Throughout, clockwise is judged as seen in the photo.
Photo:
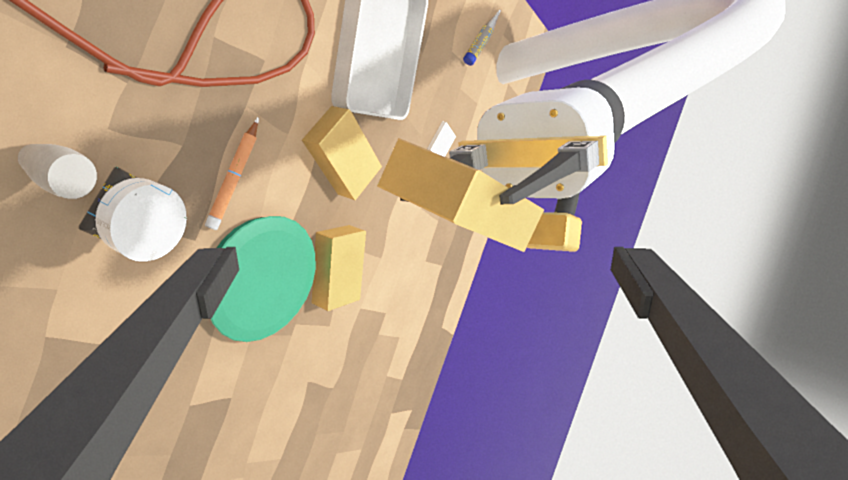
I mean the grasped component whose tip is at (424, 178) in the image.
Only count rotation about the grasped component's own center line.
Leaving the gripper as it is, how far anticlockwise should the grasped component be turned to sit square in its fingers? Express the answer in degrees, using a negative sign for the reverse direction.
+19.0
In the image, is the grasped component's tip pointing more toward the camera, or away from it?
Toward
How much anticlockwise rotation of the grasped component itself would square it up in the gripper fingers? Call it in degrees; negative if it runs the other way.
+19.0
